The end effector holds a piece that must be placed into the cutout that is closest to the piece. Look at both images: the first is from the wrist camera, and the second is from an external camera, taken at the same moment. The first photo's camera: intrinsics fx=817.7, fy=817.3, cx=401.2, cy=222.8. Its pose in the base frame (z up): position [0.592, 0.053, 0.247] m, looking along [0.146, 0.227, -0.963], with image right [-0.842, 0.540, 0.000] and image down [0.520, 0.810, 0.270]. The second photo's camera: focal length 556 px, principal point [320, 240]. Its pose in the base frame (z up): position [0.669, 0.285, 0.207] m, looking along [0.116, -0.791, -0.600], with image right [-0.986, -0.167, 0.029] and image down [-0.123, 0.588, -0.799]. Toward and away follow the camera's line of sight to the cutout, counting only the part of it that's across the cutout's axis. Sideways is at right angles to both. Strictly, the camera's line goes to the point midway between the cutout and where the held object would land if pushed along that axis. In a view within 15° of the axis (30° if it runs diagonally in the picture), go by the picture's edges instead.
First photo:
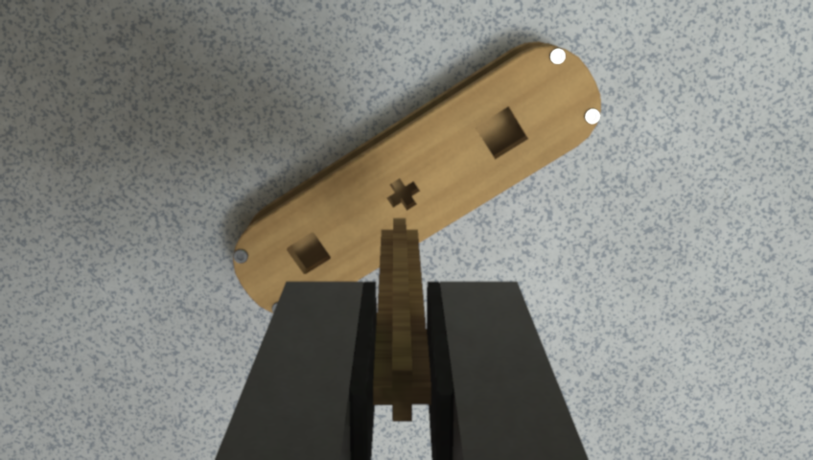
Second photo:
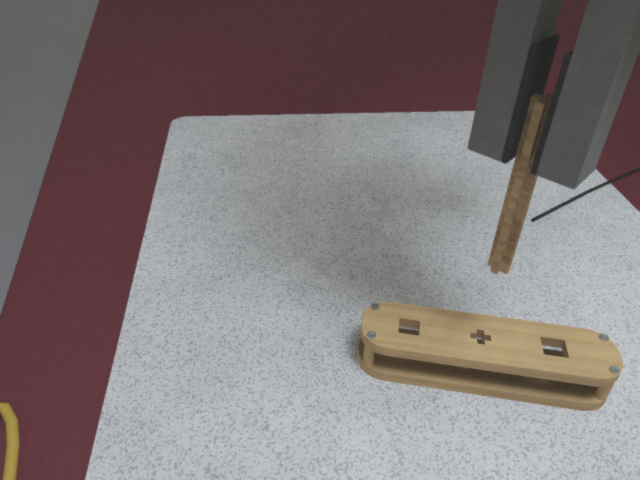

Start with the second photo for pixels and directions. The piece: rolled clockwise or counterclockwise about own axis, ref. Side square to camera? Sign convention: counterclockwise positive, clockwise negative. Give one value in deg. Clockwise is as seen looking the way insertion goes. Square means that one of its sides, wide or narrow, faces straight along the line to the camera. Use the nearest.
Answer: -19

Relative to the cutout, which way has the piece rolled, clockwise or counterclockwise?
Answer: clockwise

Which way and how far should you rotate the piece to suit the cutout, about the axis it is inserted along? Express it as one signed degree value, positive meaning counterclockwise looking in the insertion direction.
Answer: +33°

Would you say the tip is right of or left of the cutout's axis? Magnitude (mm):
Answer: left, 0.9 mm

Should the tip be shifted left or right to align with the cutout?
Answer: right

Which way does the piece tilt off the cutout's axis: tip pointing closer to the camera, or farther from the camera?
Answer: farther

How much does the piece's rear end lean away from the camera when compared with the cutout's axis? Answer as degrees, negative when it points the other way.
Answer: -2
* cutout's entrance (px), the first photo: [403, 194]
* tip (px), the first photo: [399, 235]
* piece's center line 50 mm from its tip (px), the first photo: [401, 326]
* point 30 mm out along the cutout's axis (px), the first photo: [403, 223]
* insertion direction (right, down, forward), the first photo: [0.00, -0.27, 0.96]
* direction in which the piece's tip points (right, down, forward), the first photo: [-0.01, -0.31, 0.95]
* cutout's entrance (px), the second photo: [480, 336]
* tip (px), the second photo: [498, 267]
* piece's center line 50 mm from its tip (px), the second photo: [527, 162]
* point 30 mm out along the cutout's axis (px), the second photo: [495, 287]
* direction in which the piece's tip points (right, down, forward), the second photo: [-0.01, 0.78, 0.63]
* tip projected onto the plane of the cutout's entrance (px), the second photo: [478, 335]
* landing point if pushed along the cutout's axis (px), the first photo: [399, 194]

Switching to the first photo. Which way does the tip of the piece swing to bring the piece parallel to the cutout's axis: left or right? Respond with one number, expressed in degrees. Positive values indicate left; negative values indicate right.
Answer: 0

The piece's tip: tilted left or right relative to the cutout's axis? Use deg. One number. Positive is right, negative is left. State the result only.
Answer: 0
